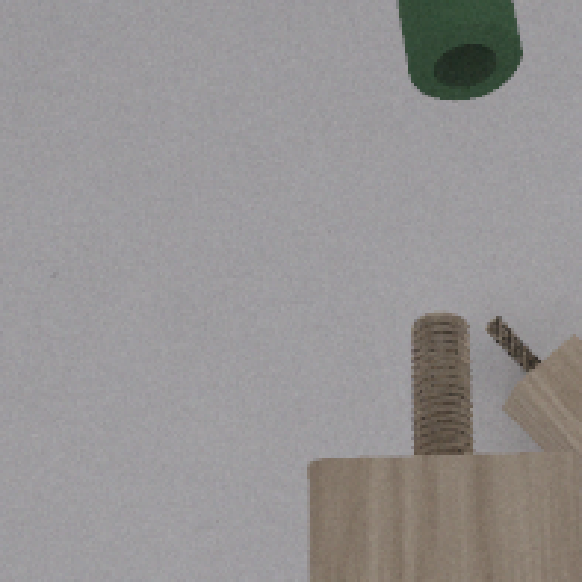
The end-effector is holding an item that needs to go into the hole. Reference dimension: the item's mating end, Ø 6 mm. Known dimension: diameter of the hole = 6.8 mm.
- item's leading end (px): [439, 326]
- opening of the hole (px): [465, 66]
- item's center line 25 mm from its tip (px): [446, 563]
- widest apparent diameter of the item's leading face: 58 px
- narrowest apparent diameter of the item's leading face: 30 px
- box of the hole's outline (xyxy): [433, 44, 497, 87]
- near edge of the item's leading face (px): [436, 311]
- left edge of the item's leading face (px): [411, 328]
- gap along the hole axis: 2.80 cm
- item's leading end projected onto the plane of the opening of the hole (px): [401, 83]
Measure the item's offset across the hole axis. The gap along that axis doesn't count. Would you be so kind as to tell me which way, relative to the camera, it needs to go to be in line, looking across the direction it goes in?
Toward the camera
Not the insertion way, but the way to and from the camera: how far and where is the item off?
0.7 mm too far from the camera
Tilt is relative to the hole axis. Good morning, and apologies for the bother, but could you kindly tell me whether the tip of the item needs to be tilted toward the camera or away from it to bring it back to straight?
Toward
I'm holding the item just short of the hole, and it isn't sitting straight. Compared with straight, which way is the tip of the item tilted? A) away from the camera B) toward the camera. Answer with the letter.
A
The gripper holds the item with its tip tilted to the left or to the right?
The tip is tilted to the right.
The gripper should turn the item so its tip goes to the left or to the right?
So the tip goes to the left.
